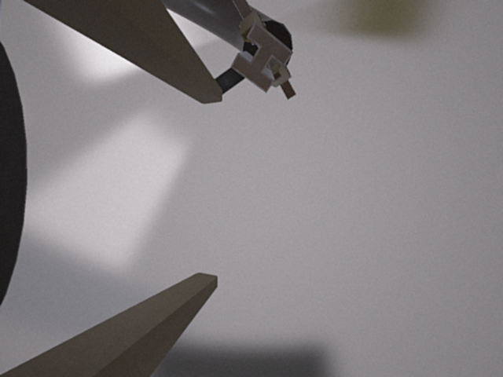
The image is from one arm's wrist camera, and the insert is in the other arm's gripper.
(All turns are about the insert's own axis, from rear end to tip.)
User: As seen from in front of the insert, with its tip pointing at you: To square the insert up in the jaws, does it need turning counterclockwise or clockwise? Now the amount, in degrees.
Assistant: 23° clockwise
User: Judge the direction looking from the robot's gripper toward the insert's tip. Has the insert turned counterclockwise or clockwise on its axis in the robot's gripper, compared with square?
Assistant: clockwise
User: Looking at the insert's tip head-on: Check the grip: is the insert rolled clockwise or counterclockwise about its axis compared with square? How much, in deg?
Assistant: 23° counterclockwise
